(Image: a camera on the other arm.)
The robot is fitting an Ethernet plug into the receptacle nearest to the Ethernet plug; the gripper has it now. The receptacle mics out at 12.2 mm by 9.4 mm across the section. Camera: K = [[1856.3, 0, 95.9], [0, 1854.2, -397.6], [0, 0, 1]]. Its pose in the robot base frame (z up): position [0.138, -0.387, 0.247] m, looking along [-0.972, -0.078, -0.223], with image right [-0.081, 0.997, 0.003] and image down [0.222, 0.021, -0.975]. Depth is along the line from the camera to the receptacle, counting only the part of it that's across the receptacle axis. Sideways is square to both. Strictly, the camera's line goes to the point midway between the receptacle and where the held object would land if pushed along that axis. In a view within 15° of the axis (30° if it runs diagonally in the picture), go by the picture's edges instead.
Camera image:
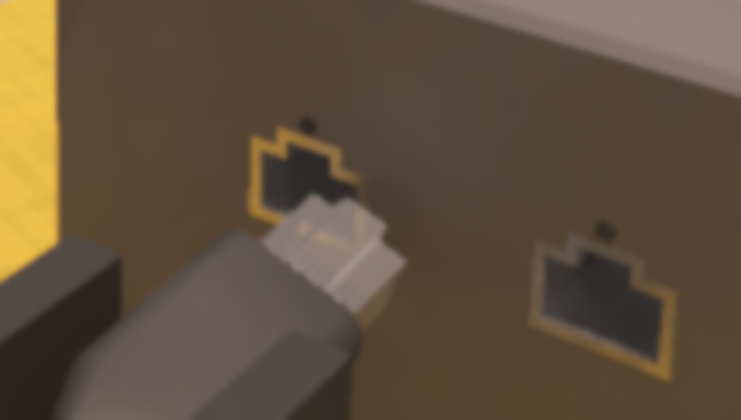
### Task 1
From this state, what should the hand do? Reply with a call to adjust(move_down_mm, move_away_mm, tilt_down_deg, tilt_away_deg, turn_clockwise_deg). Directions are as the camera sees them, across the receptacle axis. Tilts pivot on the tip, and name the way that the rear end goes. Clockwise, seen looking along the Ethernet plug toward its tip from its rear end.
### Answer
adjust(-6.9, 4.7, -2, 2, -20)
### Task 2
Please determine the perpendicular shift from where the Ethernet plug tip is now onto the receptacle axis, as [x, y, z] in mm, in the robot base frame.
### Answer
[-4.5, -6.9, 0.8]
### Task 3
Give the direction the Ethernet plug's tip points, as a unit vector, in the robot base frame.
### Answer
[-0.86, 0.51, -0.01]
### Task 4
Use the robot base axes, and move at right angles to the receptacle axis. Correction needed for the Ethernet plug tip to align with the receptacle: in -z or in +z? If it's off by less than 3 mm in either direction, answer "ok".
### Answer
ok
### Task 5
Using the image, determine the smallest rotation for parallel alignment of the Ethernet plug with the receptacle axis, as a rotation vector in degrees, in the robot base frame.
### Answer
[0, 0, -3]
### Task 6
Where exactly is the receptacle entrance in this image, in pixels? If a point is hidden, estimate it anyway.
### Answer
(307, 196)
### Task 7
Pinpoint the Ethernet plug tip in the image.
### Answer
(349, 249)
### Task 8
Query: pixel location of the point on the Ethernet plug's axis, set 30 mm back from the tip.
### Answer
(196, 397)
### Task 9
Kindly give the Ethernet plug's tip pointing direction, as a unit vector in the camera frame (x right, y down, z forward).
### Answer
[0.58, -0.17, 0.80]
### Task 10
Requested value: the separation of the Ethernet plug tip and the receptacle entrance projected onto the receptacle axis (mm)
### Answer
5.0 mm
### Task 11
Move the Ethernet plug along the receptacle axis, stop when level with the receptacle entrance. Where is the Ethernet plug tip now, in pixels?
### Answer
(373, 228)
